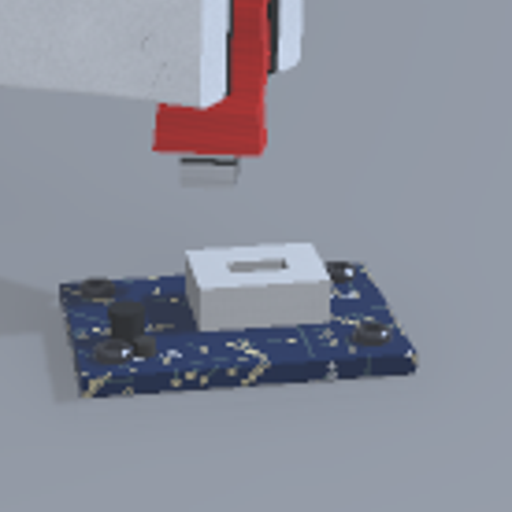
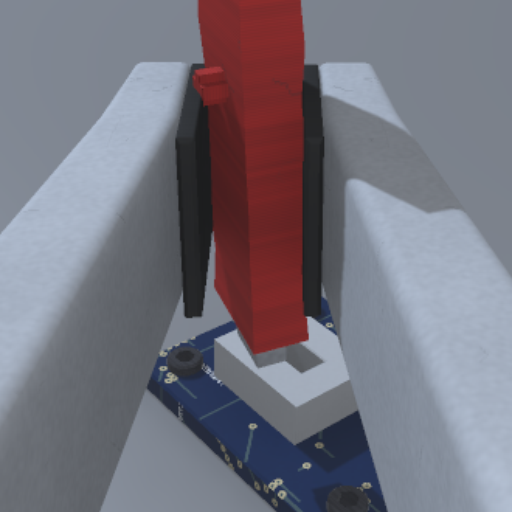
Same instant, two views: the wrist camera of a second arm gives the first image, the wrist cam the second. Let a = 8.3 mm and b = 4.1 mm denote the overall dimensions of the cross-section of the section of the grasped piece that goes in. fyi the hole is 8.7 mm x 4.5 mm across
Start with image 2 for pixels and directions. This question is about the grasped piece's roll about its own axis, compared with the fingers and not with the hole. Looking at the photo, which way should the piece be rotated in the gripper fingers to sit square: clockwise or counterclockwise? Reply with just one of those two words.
clockwise
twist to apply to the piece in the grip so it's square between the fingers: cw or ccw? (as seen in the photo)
cw
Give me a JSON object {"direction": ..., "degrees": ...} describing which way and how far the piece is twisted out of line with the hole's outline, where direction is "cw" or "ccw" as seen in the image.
{"direction": "cw", "degrees": 17.5}
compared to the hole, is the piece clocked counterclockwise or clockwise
clockwise
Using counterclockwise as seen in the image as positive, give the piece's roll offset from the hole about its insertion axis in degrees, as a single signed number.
-17.5
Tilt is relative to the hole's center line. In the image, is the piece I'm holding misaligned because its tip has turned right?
Yes
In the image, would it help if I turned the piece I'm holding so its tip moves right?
No
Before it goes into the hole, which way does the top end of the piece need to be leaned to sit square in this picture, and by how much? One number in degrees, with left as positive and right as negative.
-3.1°
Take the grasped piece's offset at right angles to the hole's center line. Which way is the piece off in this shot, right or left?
It's off to the left.
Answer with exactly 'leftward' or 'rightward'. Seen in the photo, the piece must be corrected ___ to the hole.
rightward
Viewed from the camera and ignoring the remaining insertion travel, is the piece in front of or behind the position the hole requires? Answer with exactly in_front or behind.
in_front
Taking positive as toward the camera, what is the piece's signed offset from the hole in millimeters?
+11.3 mm
